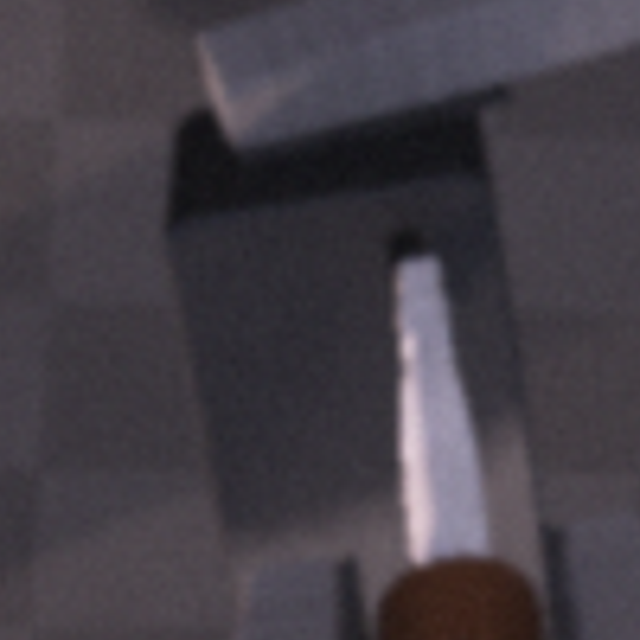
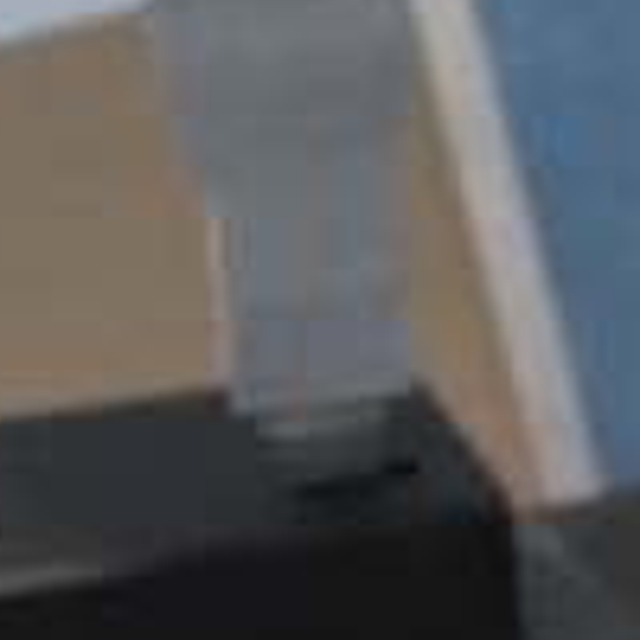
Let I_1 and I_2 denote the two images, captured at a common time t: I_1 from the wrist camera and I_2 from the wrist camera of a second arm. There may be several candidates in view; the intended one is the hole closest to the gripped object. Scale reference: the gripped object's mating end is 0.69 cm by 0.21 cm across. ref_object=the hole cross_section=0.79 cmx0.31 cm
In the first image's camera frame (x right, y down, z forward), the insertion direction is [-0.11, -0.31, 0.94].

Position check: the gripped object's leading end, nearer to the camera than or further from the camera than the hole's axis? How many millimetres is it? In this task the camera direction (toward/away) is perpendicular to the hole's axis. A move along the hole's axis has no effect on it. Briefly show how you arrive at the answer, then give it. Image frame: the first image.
The first image: tip at (421, 291), hole at (410, 271)
The second image: tip at (330, 474), hole at (359, 473)
Let g be the gap along the axis, d the offset away from the first image's camera, and s the offset to the right in the first image
s ≈ 0.7 mm
In the first image it looks 1.8 mm out along the axis: 0.44 g + 0.9 d = 1.8
In the second image it looks 0.1 mm out along the axis: 0.94 g - 0.04 d - 0.35 s = 0.1
Solving: g = 0.4 mm, d = 1.8 mm
=> Further, 1.8 mm
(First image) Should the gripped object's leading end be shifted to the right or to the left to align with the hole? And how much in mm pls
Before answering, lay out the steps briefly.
Tip at (421, 291), hole at (410, 271)
Gap along the axis ≈ 0.4 mm
Pushed straight in, it lands at (420, 289)
Its miss has a component of 8.1 px to the right
Scale that way ≈ 11.79 px/mm
Offset = 8.1 / 11.79 = 0.7 mm
=> Left, 0.7 mm
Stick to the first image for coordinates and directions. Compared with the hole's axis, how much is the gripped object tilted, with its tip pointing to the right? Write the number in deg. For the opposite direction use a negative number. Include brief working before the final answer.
Tip at (421, 291)
50 mm back along its center line: (459, 629)
If it were straight, that would be at (459, 629)
The difference has a component of 0.0 px to the right
At about 15.03 px/mm, that's 0.0 / 15.03 = 0.0 mm
Its tail end leans asin(0.0 / 50) = 0° that way
=> 0
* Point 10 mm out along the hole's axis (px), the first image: (416, 326)
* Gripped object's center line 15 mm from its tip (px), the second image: (303, 230)
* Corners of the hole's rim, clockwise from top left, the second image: (289, 474), (418, 455), (430, 472), (299, 492)
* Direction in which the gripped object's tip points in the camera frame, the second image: [0.13, 0.98, 0.15]
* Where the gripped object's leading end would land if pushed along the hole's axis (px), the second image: (331, 481)
